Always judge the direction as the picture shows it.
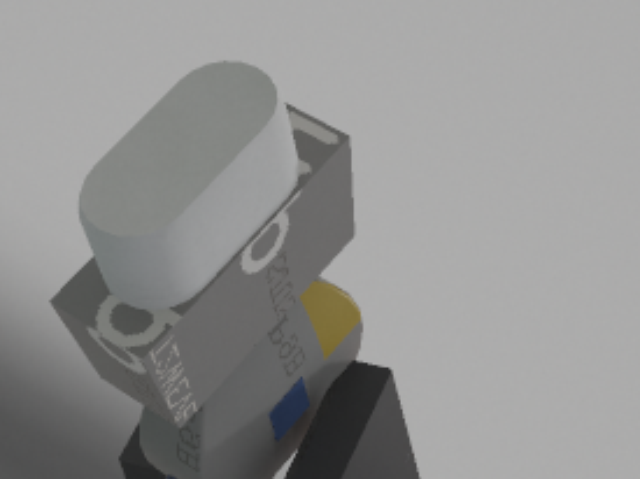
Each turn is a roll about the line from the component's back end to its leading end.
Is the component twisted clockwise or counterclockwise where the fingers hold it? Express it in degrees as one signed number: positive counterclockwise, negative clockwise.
-17
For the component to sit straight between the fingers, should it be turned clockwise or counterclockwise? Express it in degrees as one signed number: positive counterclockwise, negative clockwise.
17
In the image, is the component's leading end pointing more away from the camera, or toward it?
Toward
